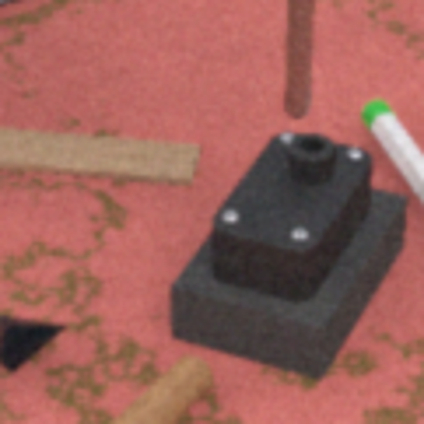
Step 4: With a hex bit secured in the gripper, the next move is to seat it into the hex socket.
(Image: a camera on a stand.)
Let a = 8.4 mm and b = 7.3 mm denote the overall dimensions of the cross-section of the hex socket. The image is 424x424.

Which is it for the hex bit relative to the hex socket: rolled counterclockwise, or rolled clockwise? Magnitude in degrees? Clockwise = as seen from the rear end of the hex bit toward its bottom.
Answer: Hard to tell from this view: probably between 38 deg clockwise and 18 deg counterclockwise. A closer look or another angle would help.
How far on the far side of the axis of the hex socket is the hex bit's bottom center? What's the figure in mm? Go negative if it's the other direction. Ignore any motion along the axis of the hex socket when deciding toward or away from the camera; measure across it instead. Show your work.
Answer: Bottom at x=297, y=113, hex socket at x=311, y=145
Gap along the axis ≈ 12.8 mm
Pushed straight in, it lands at x=296, y=149
Its miss has a component of 4.7 px to the near side
Scale that way ≈ 1.91 px/mm
Offset = 4.7 / 1.91 = 2.5 mm
=> -2.5
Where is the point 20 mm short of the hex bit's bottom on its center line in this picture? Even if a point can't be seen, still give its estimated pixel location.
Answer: x=299, y=53
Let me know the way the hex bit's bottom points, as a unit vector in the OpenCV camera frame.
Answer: [0.05, 0.80, 0.59]
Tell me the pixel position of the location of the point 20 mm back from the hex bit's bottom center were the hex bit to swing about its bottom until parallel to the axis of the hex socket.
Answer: x=299, y=53
